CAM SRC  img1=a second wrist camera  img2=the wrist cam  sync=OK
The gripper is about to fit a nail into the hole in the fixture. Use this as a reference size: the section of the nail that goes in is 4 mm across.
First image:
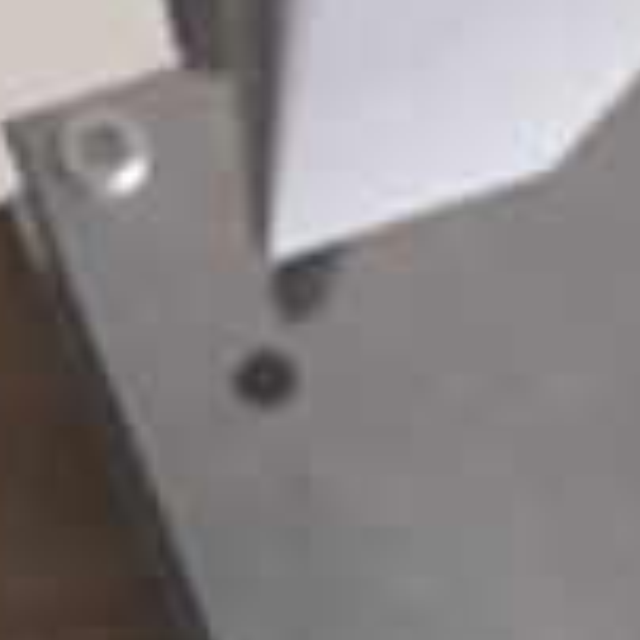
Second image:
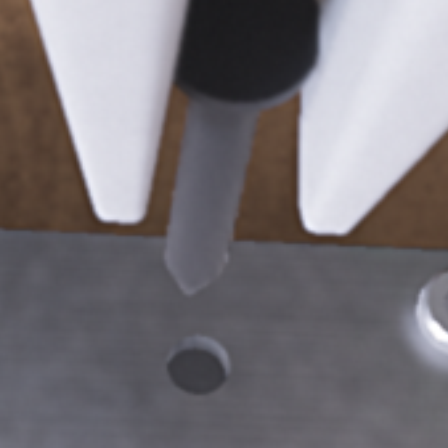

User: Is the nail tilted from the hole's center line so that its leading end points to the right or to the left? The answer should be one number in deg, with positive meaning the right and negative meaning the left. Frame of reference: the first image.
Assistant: -1
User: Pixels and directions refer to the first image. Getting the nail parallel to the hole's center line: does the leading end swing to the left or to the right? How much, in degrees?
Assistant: 1° right
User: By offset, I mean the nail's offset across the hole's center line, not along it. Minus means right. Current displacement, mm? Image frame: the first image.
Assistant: -1.0 mm
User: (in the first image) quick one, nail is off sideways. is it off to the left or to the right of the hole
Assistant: to the right
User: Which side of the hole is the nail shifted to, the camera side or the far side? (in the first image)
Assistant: The camera side, 1.6 mm.
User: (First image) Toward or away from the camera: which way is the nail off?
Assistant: Toward the camera
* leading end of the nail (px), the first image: [291, 324]
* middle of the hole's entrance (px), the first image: [265, 377]
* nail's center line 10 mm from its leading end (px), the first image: [307, 260]
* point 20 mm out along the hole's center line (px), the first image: [287, 257]
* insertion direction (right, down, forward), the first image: [-0.06, 0.33, 0.94]
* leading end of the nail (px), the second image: [188, 290]
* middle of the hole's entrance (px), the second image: [198, 365]
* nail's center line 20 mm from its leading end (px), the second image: [213, 161]
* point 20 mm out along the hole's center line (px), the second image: [227, 253]
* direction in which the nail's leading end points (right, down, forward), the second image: [-0.04, 0.31, 0.95]
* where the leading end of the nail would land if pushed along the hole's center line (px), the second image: [172, 364]
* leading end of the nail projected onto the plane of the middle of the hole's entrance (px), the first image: [275, 401]
